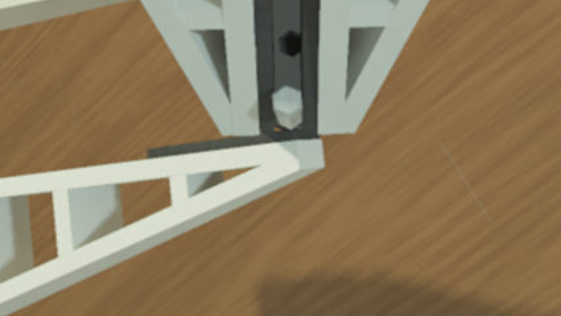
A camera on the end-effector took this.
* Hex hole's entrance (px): (291, 43)
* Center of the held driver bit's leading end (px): (289, 116)
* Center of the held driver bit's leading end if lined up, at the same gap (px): (291, 43)

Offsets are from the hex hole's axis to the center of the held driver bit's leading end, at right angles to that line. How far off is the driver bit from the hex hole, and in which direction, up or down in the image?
11.1 mm down

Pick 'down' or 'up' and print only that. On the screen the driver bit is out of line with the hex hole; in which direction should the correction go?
up

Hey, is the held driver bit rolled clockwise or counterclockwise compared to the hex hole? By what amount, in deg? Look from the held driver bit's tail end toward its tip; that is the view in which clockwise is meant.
0.0°

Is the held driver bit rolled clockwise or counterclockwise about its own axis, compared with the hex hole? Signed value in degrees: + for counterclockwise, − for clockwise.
0.0

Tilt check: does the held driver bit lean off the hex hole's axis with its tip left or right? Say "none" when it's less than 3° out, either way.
none
